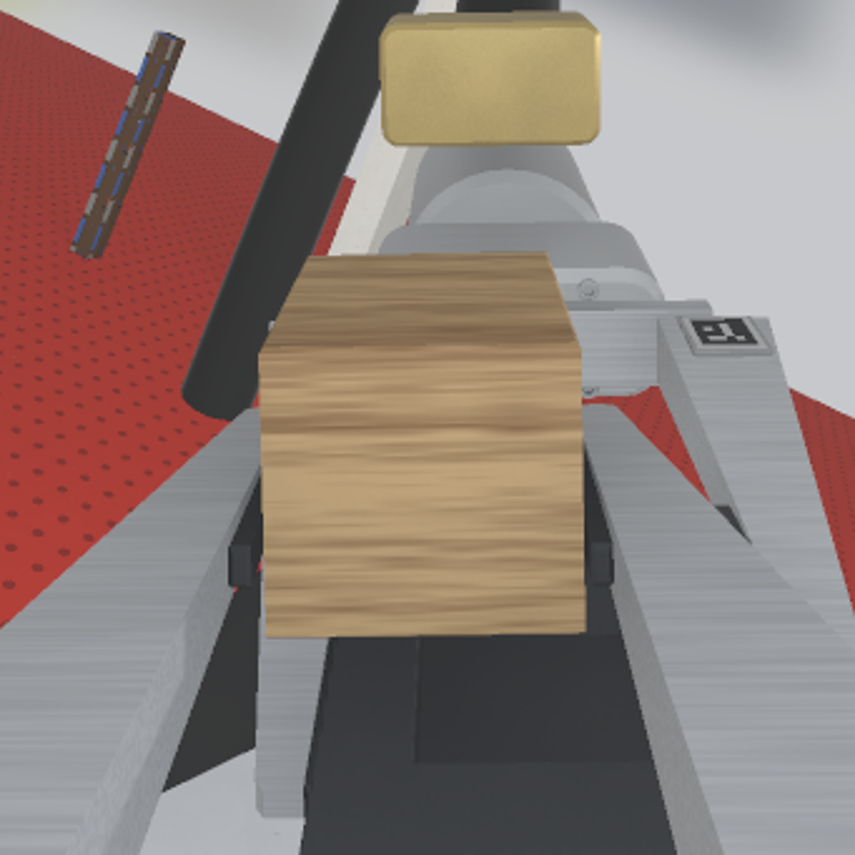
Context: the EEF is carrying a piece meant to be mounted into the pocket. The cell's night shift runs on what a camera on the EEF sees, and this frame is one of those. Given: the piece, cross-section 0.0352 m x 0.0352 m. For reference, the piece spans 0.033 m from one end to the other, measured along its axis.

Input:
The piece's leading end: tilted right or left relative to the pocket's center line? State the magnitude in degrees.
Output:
0 degrees
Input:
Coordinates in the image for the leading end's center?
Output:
(429, 543)
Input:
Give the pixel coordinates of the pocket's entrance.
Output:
(574, 631)
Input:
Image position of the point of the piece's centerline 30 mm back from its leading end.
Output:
(424, 312)
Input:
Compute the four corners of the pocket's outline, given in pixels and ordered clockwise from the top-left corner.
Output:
(421, 539), (691, 536), (787, 759), (410, 764)
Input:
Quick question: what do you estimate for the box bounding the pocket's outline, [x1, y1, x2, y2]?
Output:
[410, 536, 787, 764]
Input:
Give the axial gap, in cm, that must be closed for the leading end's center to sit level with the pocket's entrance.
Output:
1.17 cm
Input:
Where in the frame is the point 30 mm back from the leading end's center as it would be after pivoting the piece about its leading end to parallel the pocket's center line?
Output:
(425, 312)
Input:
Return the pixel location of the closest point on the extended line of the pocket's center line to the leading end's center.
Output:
(572, 542)
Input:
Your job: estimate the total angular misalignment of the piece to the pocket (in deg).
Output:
0 degrees
